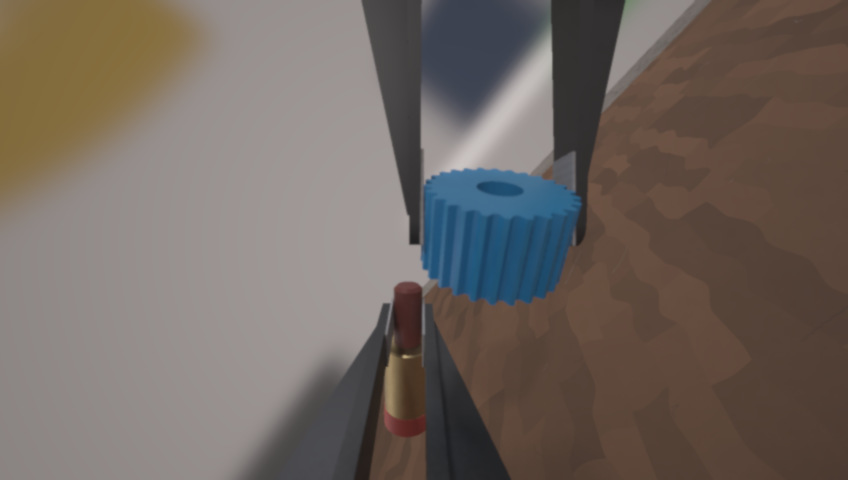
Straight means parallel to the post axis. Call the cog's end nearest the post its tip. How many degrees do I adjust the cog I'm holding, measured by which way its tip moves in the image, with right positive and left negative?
3°
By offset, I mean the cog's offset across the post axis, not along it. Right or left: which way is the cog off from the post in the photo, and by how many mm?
Right, 25.3 mm
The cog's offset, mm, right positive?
25.3 mm
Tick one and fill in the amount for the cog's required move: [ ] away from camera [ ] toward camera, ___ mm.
Away from camera, 23.9 mm
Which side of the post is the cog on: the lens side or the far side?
the lens side
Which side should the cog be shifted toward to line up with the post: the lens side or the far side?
the far side
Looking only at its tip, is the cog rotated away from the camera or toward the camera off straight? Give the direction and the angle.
Away from the camera, 15°
